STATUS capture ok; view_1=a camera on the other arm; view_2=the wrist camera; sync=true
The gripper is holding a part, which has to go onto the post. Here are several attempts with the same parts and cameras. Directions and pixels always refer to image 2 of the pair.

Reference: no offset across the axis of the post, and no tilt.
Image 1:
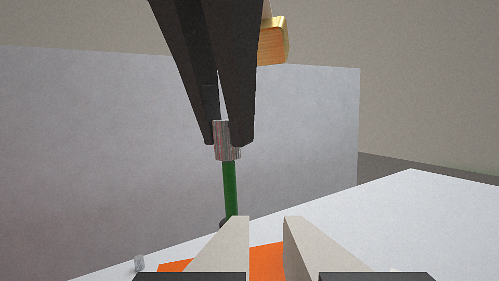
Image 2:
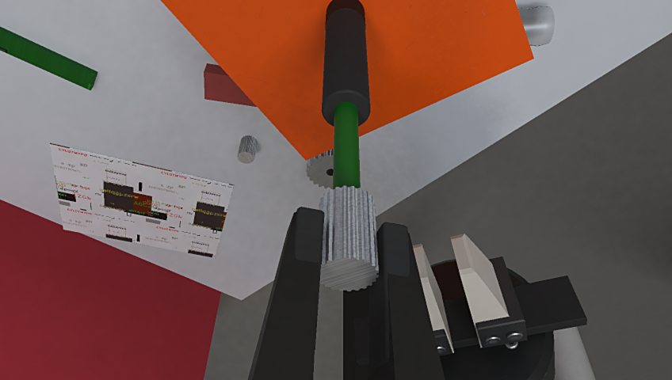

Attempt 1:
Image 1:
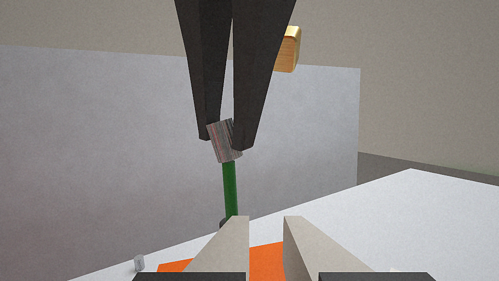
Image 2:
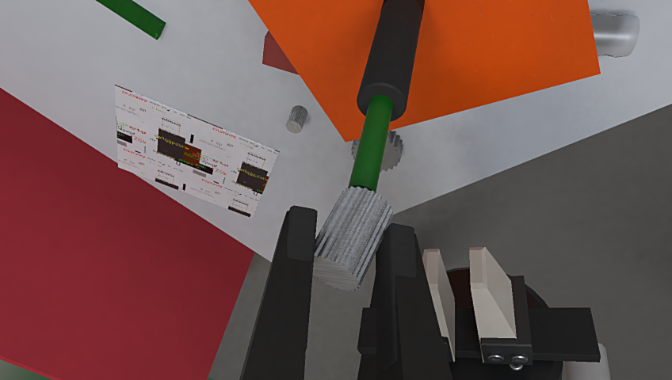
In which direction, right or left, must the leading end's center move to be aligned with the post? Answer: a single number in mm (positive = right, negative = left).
-2
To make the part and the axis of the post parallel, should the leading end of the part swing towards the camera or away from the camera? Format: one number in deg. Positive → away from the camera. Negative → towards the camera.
4.9

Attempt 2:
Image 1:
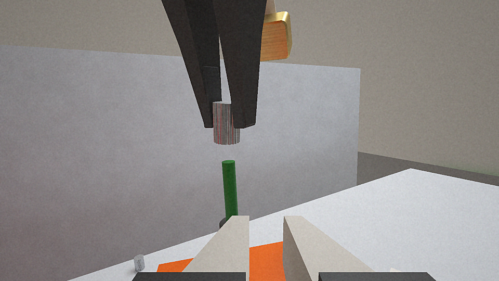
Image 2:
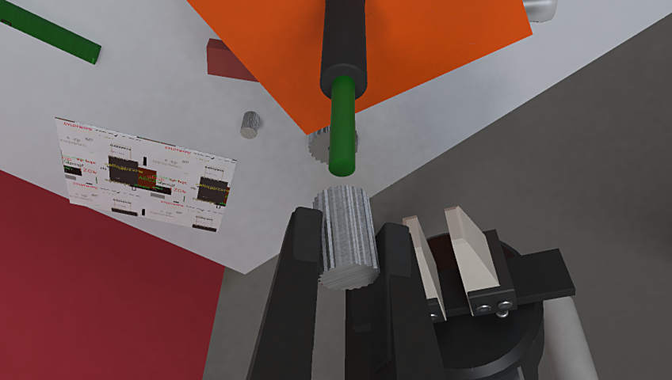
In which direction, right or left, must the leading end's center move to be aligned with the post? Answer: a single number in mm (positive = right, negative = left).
0
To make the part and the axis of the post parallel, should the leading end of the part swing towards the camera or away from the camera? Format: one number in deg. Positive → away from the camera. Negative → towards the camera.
4.8
